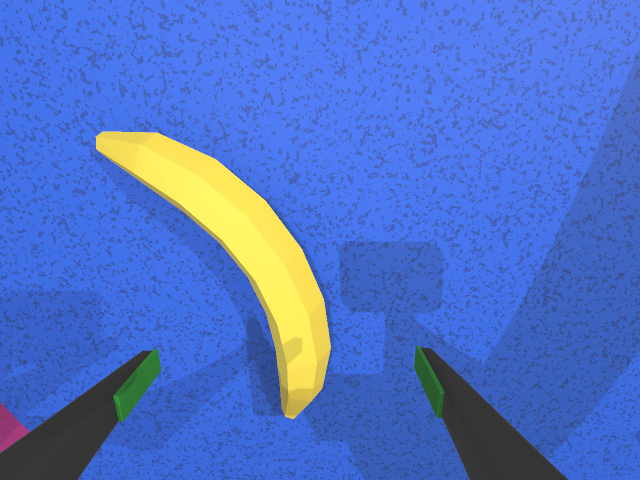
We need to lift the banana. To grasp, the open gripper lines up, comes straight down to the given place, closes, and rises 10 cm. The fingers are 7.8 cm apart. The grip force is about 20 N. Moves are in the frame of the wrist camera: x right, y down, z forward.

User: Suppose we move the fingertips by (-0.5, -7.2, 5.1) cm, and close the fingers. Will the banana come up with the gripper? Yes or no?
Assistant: No
